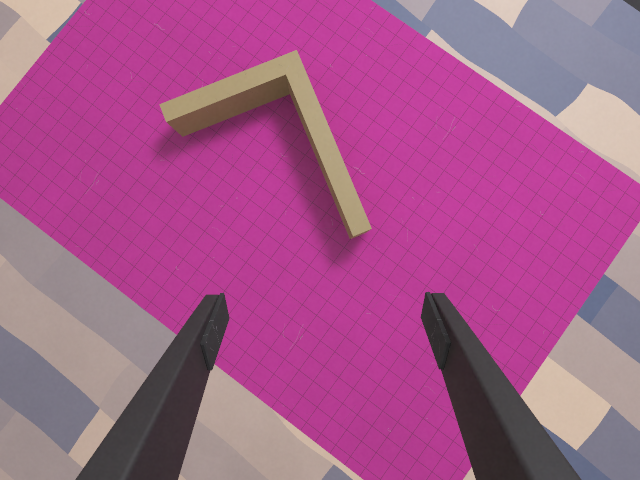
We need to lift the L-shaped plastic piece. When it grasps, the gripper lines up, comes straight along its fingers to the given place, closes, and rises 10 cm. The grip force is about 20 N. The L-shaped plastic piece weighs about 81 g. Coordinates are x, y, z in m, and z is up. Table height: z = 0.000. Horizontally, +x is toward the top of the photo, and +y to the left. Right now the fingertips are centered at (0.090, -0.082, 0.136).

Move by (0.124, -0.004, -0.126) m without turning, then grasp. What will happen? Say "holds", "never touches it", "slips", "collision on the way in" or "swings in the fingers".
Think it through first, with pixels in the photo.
Open fingertips: (283, 119) and (375, 118)
Their height above the table: 0.010 m
Way in: clear.
The fingers overlap it by 0.026 m from their tips.
Width at the pads: 0.022 m
Once gripped, the pads press on it head-on.
Weight: about 81 g
Center of mass: (285, 128)
The pads can hold that.
Answer: holds

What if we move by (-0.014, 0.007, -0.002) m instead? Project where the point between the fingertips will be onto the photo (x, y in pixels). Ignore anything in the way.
(305, 344)

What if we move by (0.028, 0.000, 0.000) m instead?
(324, 226)

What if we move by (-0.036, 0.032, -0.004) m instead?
(238, 404)

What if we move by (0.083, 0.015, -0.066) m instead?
(298, 143)

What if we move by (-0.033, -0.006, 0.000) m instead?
(341, 399)

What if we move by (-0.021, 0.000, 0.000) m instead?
(324, 365)

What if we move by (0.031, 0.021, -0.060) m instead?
(286, 234)

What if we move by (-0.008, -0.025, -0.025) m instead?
(382, 316)
